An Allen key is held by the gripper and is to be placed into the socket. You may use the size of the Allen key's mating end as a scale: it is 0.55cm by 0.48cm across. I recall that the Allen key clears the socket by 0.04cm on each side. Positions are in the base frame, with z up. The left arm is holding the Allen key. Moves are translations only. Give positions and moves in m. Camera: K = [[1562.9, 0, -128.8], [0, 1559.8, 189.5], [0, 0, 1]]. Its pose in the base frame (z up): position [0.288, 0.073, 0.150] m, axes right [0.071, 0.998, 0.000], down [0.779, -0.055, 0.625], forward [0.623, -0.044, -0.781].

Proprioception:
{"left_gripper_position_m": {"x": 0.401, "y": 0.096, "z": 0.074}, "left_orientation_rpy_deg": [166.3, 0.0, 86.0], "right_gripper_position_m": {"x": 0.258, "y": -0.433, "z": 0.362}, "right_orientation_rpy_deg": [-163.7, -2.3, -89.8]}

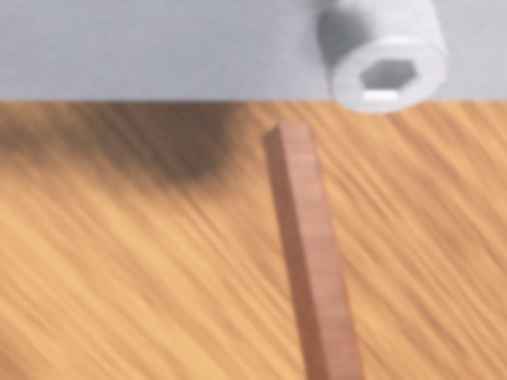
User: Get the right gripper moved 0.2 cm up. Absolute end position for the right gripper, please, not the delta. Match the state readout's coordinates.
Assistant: {"x": 0.258, "y": -0.433, "z": 0.364}
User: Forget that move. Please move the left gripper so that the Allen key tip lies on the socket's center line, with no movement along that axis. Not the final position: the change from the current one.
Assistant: {"x": 0.002, "y": 0.012, "z": 0.000}
